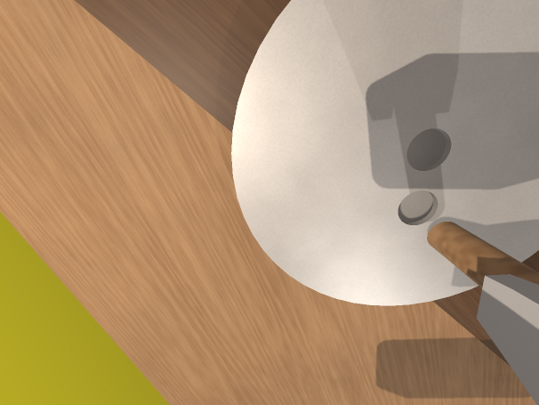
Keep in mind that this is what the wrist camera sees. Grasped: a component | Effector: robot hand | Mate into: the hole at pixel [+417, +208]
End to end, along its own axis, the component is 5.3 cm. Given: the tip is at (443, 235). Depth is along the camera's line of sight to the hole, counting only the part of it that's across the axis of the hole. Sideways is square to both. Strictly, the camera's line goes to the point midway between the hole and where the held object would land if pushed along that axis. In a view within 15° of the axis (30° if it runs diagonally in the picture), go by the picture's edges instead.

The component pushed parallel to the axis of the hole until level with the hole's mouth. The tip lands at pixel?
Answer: (431, 226)

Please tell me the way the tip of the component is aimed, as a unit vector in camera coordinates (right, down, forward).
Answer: [0.05, -0.36, 0.93]

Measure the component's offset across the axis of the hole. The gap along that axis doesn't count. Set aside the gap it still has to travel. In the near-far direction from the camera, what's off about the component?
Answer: It's too far from the camera.

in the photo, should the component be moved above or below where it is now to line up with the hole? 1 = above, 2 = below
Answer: 1

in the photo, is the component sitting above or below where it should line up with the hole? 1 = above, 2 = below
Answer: 2

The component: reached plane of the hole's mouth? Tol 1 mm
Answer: No

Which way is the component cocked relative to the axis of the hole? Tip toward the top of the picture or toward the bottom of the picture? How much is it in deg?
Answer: 0°

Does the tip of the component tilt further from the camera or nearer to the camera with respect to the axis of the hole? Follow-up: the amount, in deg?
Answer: 0°

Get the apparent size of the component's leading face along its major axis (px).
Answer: 34

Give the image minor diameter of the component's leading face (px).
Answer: 25

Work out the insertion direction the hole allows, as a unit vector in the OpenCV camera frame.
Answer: [0.05, -0.36, 0.93]
